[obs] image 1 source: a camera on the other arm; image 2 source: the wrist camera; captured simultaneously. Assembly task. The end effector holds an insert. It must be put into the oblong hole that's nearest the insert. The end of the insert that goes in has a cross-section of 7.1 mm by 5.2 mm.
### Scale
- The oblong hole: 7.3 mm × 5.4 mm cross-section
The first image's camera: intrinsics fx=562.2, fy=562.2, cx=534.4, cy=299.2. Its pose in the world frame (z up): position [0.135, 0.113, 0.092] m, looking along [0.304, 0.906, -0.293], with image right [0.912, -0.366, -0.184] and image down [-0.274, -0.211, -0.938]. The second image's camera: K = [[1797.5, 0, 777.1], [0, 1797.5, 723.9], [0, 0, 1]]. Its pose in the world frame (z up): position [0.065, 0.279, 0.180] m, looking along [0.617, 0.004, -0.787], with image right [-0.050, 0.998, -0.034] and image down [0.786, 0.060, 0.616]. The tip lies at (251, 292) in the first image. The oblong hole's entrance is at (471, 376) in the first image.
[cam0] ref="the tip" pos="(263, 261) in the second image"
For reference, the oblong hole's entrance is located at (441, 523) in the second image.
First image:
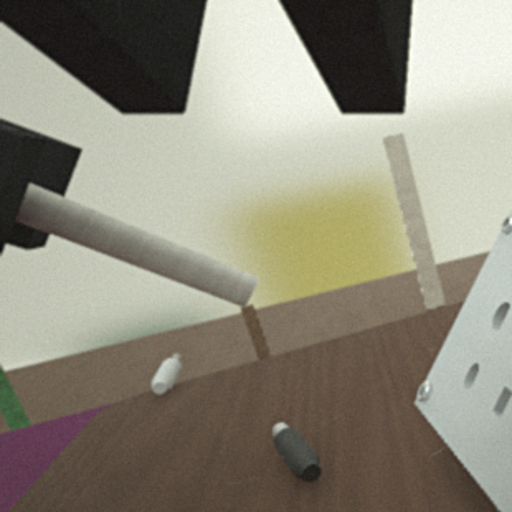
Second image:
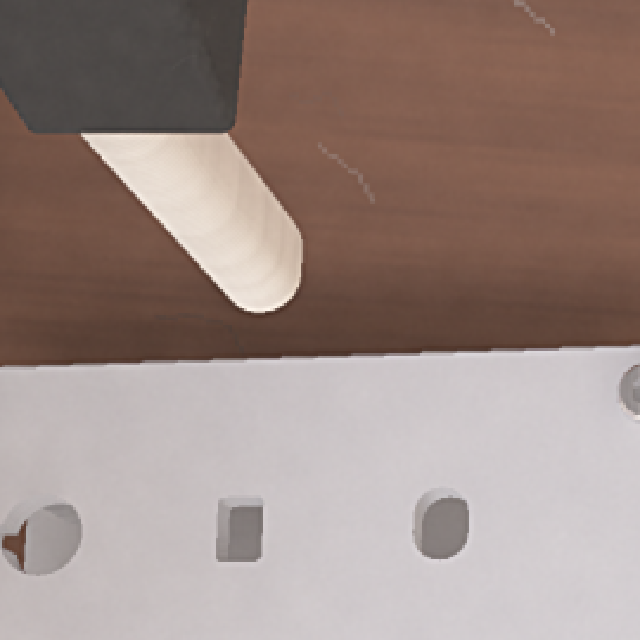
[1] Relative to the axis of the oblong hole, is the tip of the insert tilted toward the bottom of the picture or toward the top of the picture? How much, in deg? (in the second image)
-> 0°
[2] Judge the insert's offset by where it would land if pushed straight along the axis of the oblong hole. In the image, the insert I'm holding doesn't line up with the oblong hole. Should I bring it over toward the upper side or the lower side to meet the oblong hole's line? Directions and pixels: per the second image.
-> lower
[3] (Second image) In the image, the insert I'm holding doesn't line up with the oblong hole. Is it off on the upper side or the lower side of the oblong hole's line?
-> upper
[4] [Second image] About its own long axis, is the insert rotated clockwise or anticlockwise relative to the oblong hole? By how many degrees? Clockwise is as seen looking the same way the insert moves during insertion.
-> 0°
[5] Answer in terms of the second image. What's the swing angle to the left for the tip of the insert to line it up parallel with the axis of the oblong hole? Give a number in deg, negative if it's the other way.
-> +1
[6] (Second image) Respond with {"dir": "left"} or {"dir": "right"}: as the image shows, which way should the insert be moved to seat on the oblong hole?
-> {"dir": "left"}
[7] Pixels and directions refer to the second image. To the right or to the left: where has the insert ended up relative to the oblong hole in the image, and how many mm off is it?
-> To the right, 2 mm
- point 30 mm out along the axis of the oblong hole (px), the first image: (364, 332)
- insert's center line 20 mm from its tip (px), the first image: (146, 251)
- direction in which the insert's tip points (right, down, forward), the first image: [0.77, 0.40, 0.51]
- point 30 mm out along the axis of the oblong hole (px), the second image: (348, 415)
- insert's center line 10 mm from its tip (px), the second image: (203, 190)
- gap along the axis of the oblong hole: 55 mm
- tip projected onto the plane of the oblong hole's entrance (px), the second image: (459, 506)
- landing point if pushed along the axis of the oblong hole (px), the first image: (466, 379)
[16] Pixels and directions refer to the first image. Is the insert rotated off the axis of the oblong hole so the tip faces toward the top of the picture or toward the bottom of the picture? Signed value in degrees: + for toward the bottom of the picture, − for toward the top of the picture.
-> 0
